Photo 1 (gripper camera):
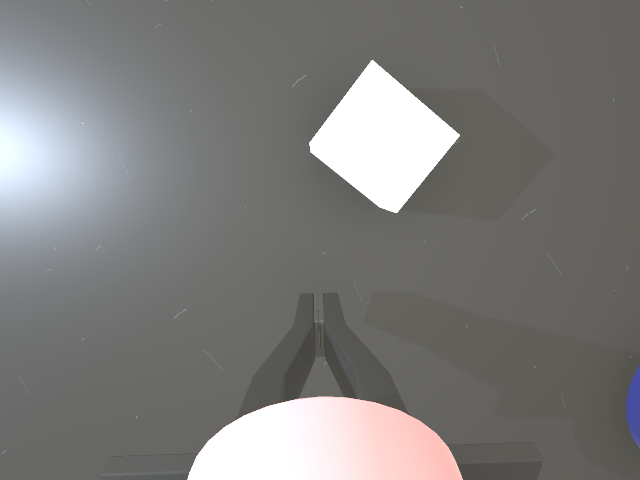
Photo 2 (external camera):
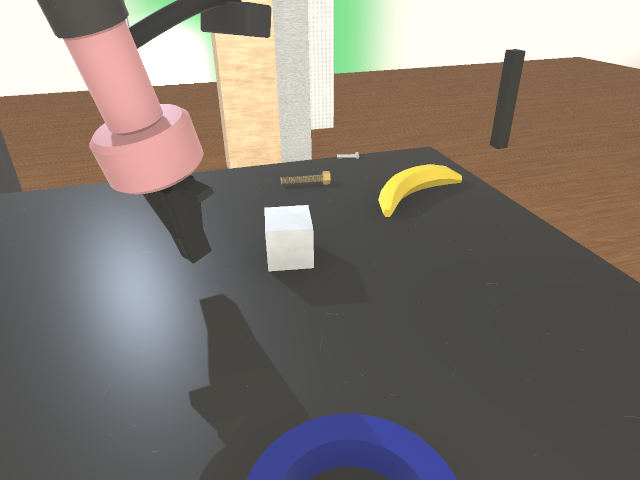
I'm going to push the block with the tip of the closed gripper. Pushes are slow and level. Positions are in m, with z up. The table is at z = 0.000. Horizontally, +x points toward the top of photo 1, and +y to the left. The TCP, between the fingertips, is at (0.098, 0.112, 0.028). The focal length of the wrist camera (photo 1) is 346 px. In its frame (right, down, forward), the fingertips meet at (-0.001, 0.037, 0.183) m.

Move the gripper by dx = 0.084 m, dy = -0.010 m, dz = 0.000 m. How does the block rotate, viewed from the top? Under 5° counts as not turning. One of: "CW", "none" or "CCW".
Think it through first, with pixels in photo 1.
The push goes from (318, 310) to (339, 145).
In photo 1, it goes mostly up.
The center of mass is at (376, 144).
The push's line passes left of the center of mass.
Pushing up, left of the center of mass, turns it clockwise.
Answer: CW
